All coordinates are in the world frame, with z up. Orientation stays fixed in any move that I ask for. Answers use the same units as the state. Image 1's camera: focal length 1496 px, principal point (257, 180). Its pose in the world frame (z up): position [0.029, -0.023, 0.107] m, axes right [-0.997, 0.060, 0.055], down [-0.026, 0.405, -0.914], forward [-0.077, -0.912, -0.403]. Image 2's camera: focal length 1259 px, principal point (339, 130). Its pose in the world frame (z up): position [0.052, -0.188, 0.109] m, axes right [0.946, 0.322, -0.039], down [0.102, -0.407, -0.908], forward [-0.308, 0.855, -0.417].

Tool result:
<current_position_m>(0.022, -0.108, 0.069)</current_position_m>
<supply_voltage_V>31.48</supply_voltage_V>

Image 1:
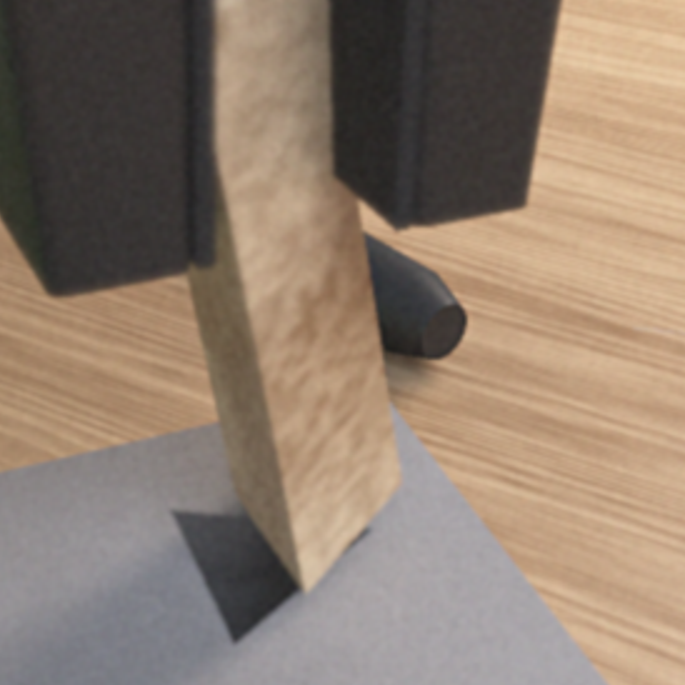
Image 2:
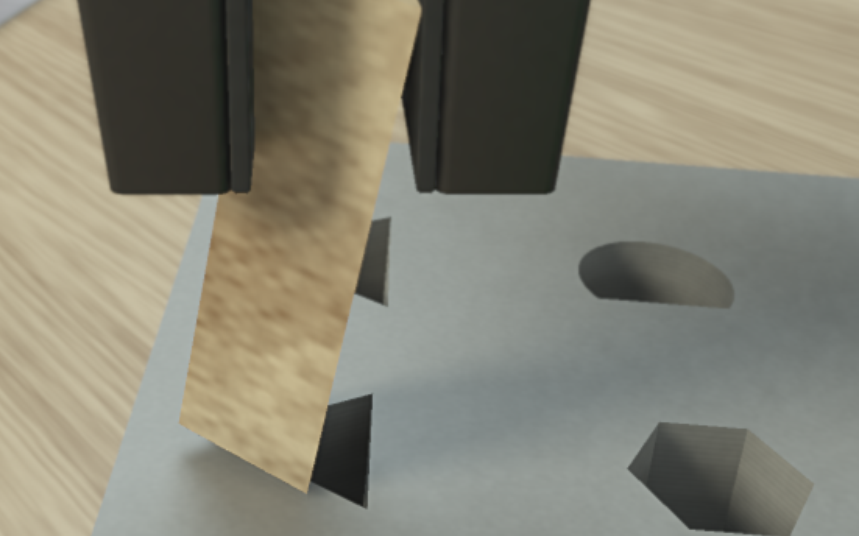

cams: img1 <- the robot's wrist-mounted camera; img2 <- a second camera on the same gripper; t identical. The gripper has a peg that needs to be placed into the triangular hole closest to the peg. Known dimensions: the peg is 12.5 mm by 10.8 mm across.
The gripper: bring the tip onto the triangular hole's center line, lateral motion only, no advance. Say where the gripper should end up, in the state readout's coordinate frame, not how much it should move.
(0.026, -0.106, 0.069)
